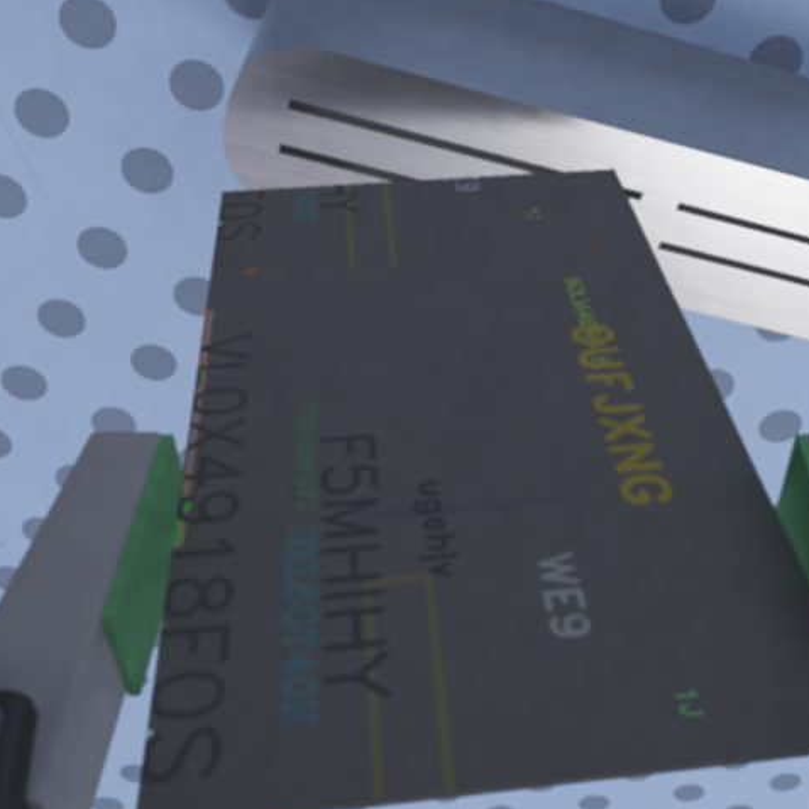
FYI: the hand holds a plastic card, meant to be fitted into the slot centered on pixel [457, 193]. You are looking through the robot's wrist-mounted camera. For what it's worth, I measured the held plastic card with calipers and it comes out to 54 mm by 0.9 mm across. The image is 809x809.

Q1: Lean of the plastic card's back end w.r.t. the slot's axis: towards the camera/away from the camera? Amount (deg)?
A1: 2° away
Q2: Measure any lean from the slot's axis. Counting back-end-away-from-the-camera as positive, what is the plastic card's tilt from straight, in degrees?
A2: 2 degrees
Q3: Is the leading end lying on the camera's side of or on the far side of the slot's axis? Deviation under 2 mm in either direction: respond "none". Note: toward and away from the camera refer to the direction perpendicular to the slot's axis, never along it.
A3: camera's side
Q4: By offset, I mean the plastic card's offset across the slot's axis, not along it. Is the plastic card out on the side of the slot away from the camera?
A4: No
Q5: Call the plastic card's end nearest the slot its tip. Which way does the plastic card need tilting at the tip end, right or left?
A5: Right
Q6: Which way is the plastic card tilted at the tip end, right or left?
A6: Left
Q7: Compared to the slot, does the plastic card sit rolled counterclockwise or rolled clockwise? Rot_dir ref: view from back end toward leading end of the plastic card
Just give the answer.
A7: counterclockwise
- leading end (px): [421, 181]
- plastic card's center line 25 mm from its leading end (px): [439, 288]
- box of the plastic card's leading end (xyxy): [232, 168, 604, 195]
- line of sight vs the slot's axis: 29°
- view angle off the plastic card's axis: 30°
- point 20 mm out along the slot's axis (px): [458, 264]
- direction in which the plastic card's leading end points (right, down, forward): [-0.12, -0.59, 0.80]
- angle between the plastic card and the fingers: 7°
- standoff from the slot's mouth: 12 mm
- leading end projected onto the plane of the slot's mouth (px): [423, 142]
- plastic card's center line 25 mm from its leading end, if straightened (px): [417, 282]
